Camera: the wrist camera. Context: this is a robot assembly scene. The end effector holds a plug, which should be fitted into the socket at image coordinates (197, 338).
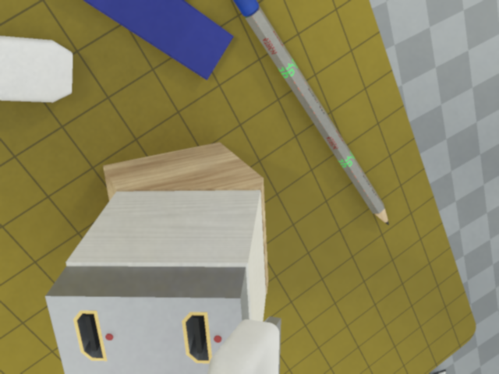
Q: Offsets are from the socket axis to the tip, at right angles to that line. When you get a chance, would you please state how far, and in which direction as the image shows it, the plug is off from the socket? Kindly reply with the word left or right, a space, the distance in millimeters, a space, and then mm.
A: right 17.7 mm

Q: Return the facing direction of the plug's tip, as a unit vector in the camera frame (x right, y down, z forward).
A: [0.32, -0.18, 0.93]

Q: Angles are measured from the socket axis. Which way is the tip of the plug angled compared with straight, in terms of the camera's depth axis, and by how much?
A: Away from the camera, 11°

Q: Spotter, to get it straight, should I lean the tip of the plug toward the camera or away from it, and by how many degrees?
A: Toward the camera, 11°

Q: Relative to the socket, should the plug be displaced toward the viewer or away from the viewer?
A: Away from the viewer

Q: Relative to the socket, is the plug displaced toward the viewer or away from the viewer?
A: Toward the viewer

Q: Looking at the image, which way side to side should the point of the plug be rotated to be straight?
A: Left

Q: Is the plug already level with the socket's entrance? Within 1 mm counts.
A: No

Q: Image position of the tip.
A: (271, 344)

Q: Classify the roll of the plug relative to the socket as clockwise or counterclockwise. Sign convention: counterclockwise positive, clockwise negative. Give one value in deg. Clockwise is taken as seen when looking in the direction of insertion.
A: -1

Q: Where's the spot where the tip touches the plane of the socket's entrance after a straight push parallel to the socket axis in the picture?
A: (272, 322)

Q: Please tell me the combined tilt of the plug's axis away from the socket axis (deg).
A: 19 deg
